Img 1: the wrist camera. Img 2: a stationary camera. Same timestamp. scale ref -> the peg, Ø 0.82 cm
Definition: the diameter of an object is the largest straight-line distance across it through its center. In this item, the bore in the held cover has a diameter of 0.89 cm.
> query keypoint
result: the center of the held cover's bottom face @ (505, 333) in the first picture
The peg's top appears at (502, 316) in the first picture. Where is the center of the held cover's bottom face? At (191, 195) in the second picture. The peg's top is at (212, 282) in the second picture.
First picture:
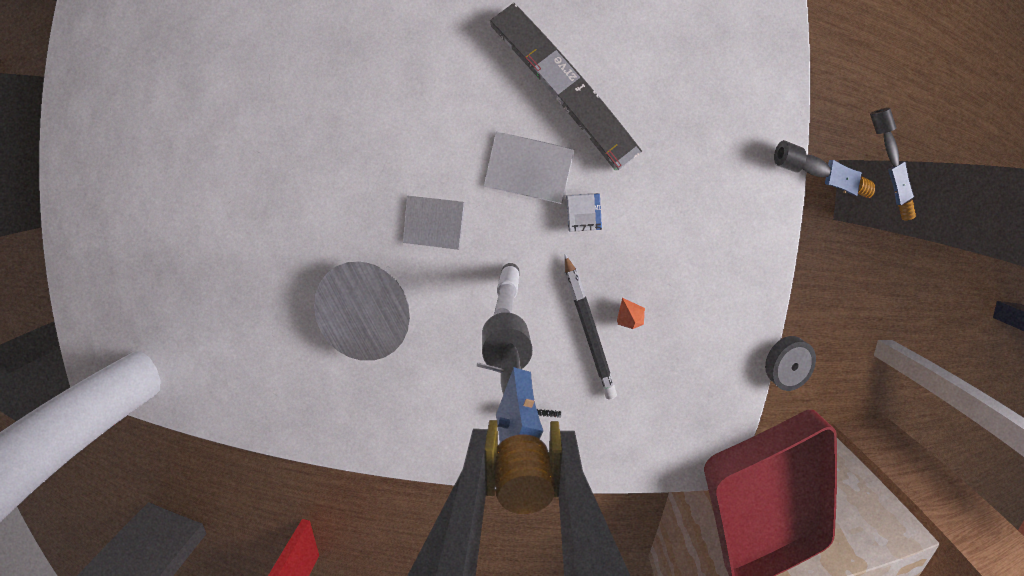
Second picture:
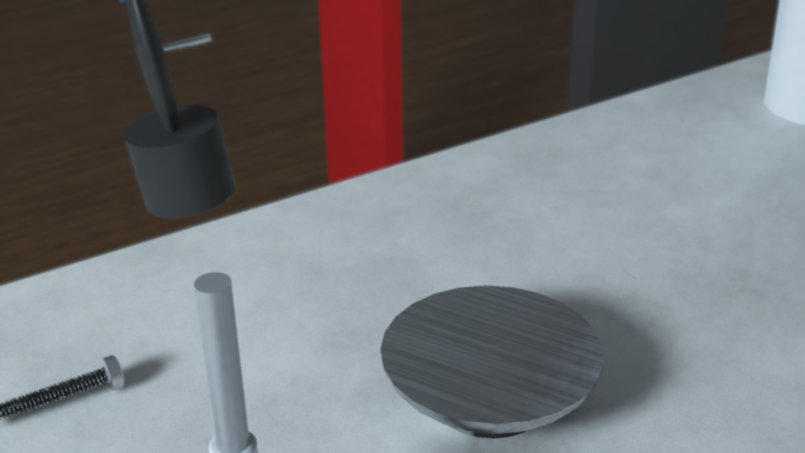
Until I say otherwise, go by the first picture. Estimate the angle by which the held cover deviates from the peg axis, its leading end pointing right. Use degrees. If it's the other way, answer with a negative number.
-7
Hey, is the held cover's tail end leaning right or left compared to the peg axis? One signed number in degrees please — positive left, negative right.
-7
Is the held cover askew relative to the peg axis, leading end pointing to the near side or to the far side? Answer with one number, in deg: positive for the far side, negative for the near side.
-4
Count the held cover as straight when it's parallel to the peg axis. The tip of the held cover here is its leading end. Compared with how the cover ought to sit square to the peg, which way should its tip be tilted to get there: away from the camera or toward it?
Away from the camera
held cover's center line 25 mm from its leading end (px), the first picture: (508, 362)
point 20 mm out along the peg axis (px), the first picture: (499, 331)
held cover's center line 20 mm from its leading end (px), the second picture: (166, 108)
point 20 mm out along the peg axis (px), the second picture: (202, 204)
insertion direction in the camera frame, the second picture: [0.01, 0.85, 0.52]
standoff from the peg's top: 23 mm
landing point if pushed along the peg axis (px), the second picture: (202, 286)
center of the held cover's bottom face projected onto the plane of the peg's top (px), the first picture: (507, 316)
